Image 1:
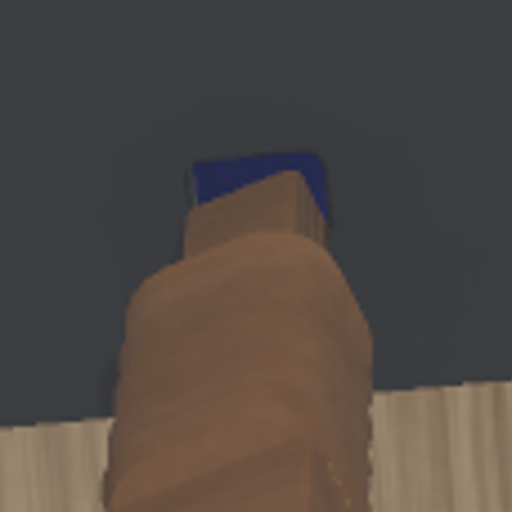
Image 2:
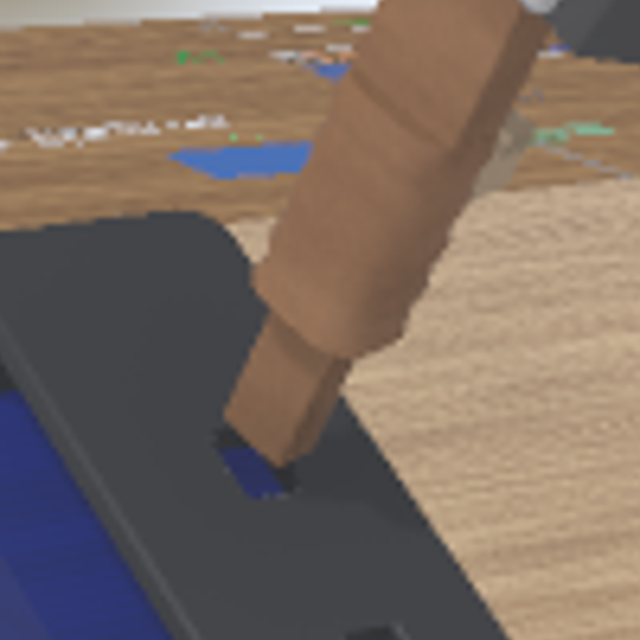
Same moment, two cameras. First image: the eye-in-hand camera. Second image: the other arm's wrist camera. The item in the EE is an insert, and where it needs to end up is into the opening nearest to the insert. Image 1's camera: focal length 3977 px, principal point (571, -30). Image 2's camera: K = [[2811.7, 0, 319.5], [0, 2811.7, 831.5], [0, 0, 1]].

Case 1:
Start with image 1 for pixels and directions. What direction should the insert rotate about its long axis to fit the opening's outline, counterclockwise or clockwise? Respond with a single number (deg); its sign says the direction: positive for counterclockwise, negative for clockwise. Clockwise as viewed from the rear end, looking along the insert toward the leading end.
-18
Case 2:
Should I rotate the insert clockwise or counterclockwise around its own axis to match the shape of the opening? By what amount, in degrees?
18 deg clockwise
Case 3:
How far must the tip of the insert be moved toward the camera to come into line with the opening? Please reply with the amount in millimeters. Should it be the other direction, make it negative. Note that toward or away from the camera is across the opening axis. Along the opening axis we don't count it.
0
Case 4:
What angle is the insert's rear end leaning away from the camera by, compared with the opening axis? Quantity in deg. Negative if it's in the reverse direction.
3
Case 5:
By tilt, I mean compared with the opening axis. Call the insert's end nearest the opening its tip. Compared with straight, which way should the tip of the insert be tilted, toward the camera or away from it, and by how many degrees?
Away from the camera, 3°
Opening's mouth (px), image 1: (259, 202)
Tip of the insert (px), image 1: (258, 223)
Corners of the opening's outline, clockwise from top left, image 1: (187, 164), (319, 152), (330, 240), (198, 252)
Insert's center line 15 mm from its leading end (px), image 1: (247, 362)
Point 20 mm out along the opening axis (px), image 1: (237, 368)
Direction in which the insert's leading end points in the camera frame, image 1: [-0.04, -0.36, 0.93]
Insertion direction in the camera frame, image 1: [-0.03, -0.31, 0.95]
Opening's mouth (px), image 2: (256, 460)
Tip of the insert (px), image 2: (267, 433)
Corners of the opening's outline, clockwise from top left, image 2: (208, 433), (261, 424), (304, 487), (250, 497)
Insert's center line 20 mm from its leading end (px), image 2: (368, 219)
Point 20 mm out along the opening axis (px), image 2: (345, 253)
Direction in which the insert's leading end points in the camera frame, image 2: [-0.35, 0.62, 0.70]
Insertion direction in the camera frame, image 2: [-0.32, 0.60, 0.74]
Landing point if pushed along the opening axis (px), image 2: (256, 459)
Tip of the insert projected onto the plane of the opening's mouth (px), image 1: (260, 203)
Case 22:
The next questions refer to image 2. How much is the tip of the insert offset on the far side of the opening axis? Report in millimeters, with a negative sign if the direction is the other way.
0
